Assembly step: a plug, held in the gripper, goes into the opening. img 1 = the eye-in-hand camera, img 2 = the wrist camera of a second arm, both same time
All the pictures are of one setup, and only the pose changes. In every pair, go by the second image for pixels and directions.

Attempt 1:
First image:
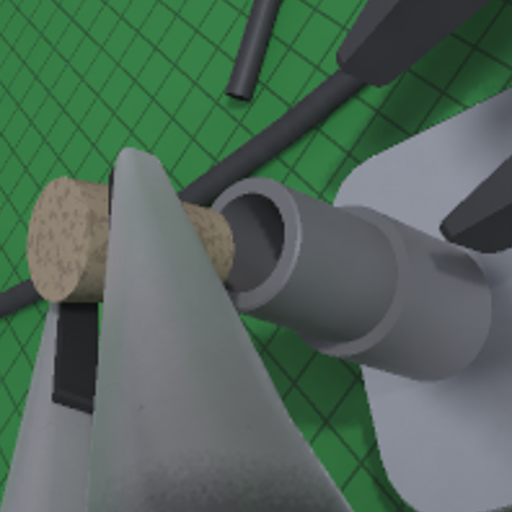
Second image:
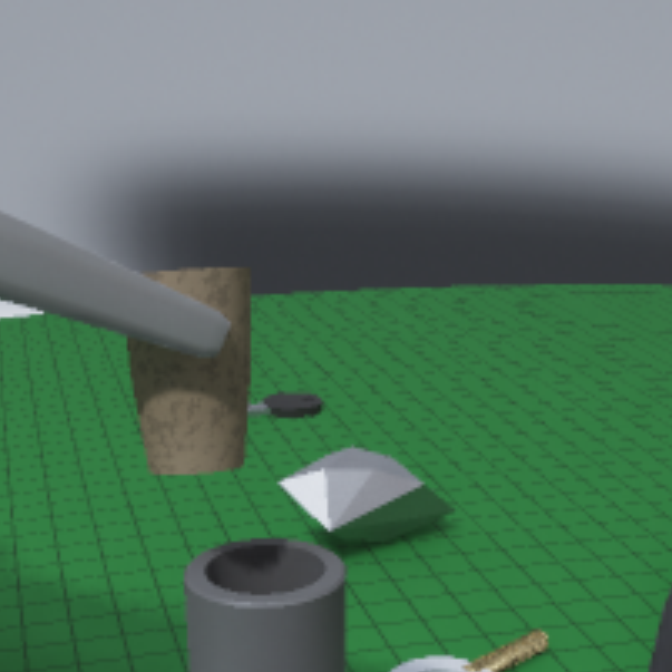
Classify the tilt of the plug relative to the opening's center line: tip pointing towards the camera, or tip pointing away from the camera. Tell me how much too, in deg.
Towards, 12°

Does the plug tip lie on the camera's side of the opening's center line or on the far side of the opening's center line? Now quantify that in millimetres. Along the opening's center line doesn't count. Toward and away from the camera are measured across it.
Camera's side, 1.1 mm

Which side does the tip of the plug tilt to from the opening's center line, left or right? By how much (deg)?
Right, 2°

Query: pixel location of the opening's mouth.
(265, 568)

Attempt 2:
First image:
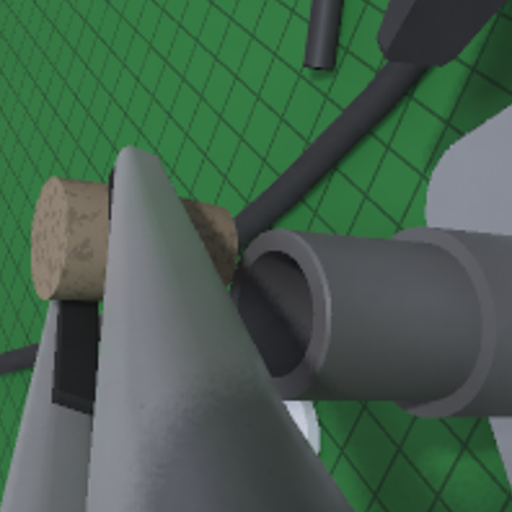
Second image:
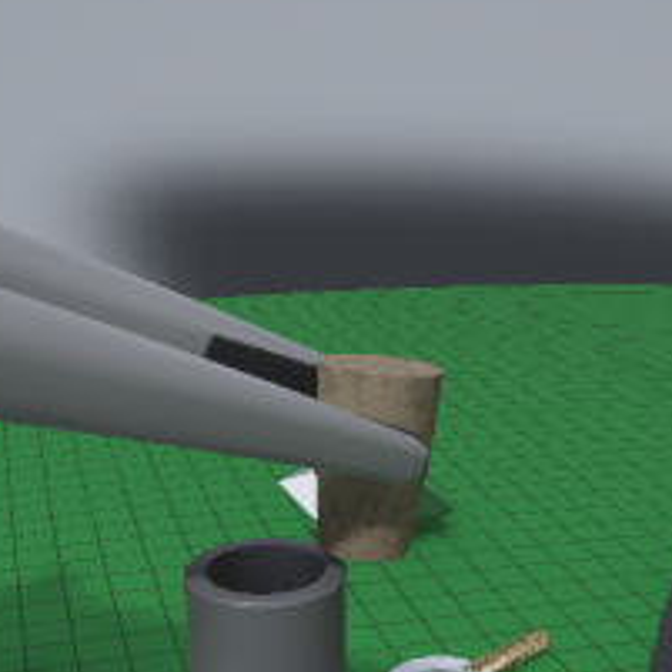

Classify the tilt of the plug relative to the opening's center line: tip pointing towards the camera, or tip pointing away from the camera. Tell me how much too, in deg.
Towards, 6°

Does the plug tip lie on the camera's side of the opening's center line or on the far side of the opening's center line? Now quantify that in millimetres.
Far side, 2.5 mm

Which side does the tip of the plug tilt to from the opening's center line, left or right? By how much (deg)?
Left, 5°

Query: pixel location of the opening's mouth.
(265, 568)
